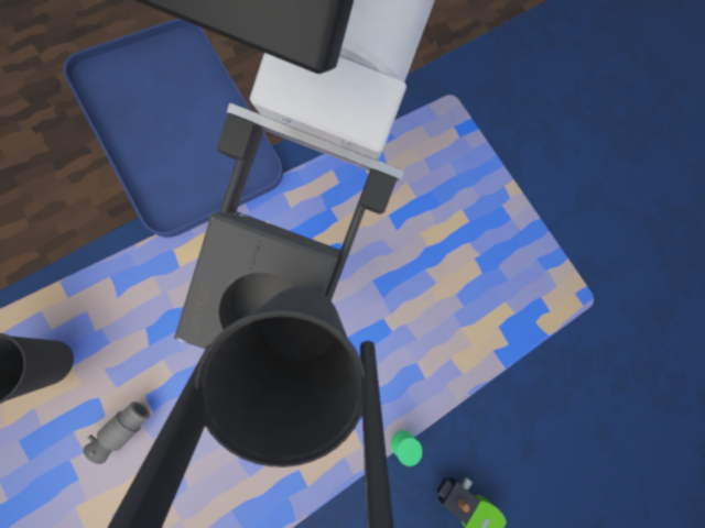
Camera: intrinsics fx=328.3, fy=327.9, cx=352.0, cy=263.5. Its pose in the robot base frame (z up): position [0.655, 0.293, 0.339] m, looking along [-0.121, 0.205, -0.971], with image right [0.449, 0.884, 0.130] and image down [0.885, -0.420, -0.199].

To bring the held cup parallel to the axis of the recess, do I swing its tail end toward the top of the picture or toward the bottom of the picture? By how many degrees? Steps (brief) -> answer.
Tip at [300, 324]
50 mm back along its center line: [287, 373]
If it were straight, that would be at [279, 373]
The difference has a component of 0.2 px toward the top of the picture
At about 2.61 px/mm, that's 0.2 / 2.61 = 0.1 mm
Its tail end leans asin(0.1 / 50) = 0° that way
Answer: 0°
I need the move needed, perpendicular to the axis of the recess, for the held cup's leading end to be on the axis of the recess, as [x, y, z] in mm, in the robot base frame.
[-11.7, -19.2, -2.1]
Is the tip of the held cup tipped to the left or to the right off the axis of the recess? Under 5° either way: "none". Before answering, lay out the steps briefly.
Tip at [300, 324]
50 mm back along its center line: [287, 373]
If it were straight, that would be at [279, 373]
The difference has a component of 7.7 px to the right
At about 2.81 px/mm, that's 7.7 / 2.81 = 2.7 mm
Its tail end leans asin(2.7 / 50) = 3° that way, so its tip points to the left
Answer: none
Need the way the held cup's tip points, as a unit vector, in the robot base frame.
[-0.29, 0.22, -0.93]
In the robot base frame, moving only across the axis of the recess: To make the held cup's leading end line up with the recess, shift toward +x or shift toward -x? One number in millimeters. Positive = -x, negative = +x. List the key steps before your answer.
Move to the right ≈ -22.5 mm, along [0.45, 0.89, 0.13]
Move toward the bottom of the picture ≈ -1.9 mm, along [0.85, -0.38, -0.36]
x: -22.5 × 0.45 + -1.9 × 0.85 = -11.7 mm
Answer: 11.7
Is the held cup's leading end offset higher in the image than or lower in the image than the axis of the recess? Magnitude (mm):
1.9 mm lower
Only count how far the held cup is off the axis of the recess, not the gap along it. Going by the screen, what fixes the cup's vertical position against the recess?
Bring it higher
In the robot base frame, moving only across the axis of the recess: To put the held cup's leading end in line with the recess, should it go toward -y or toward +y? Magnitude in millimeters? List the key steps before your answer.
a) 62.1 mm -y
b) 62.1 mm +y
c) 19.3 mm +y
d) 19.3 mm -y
Move to the right ≈ -22.5 mm, along [0.45, 0.89, 0.13]
Move toward the bottom of the picture ≈ -1.9 mm, along [0.85, -0.38, -0.36]
y: -22.5 × 0.89 + -1.9 × -0.38 = -19.3 mm
Answer: d
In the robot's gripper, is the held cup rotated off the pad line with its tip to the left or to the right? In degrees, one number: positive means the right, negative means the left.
-3
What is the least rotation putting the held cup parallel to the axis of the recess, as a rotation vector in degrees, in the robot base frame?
[3, -1, -1]
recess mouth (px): [261, 314]
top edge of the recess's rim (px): [259, 272]
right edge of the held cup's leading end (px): [339, 324]
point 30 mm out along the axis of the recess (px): [244, 335]
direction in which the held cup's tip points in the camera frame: [-0.06, -0.16, 0.98]
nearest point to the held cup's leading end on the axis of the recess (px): [256, 321]
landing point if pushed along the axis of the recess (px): [303, 317]
